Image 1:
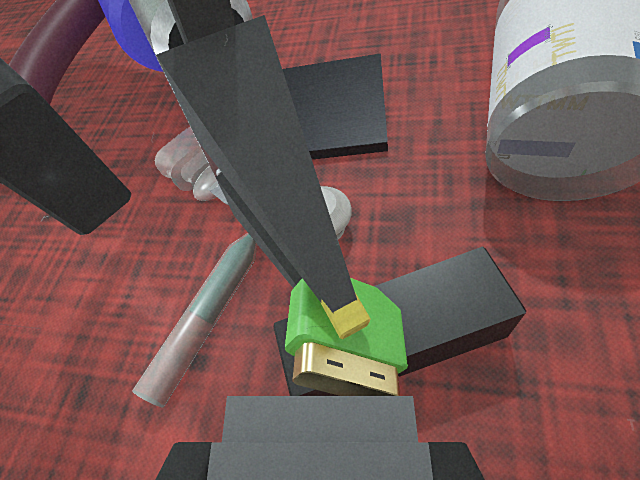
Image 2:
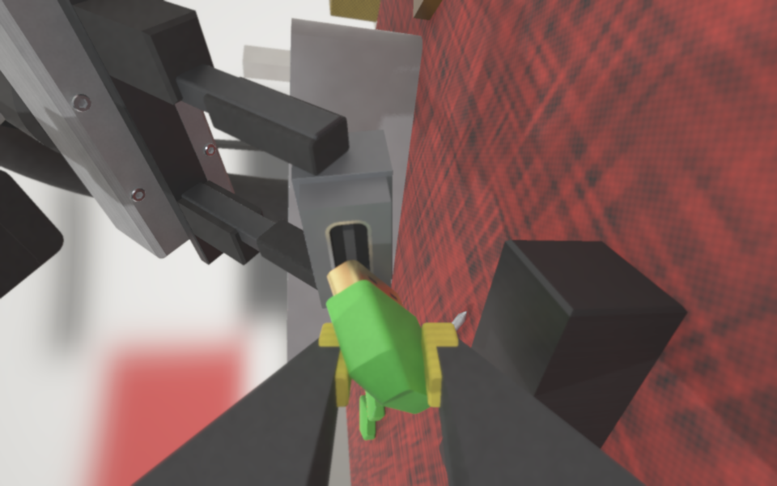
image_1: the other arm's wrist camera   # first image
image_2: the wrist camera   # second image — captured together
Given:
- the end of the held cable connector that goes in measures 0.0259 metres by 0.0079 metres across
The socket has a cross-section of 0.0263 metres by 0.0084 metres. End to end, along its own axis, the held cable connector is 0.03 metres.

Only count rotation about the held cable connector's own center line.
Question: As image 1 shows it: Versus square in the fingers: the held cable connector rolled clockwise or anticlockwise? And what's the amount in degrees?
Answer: 27° clockwise
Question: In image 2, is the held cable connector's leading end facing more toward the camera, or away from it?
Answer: Away
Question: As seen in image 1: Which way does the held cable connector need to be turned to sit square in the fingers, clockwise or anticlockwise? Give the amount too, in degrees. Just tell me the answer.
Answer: 27° anticlockwise
